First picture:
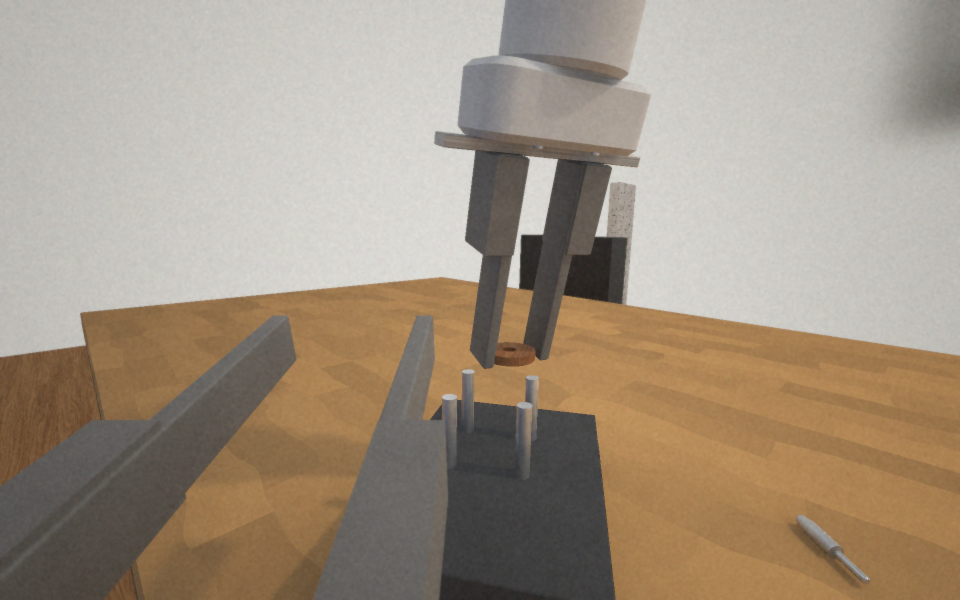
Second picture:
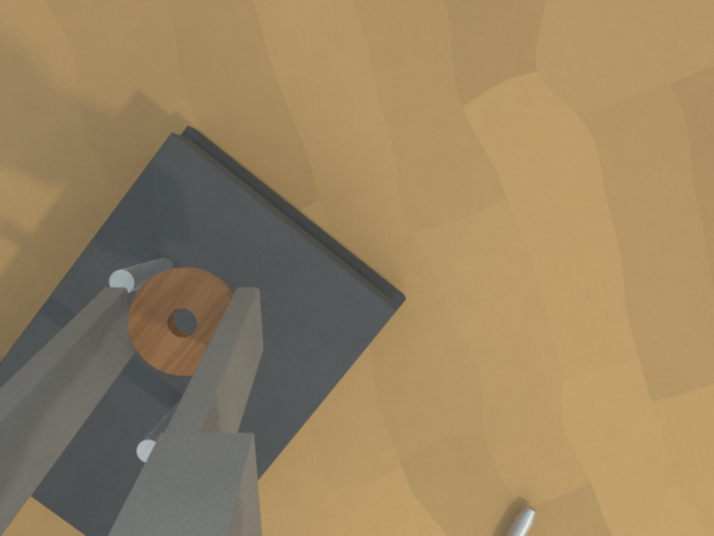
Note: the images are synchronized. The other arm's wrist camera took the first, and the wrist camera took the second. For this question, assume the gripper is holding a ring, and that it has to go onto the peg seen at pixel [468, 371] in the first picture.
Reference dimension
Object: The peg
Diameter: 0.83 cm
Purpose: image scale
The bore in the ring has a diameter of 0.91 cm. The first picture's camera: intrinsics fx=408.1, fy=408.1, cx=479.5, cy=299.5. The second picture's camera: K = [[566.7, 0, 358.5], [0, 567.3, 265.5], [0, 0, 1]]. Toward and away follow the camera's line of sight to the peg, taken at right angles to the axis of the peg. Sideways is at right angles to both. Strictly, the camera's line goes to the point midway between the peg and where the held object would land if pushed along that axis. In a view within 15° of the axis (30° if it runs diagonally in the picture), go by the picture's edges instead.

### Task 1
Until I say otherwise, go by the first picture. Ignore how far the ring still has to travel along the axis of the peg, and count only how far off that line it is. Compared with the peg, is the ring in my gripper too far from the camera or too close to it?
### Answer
It's too far from the camera.

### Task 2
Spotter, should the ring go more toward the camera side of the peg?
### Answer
Yes

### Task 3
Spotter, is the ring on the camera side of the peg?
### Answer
No

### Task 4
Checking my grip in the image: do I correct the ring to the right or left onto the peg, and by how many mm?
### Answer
Left, 26 mm

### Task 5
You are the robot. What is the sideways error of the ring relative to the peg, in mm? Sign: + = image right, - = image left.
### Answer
+26 mm
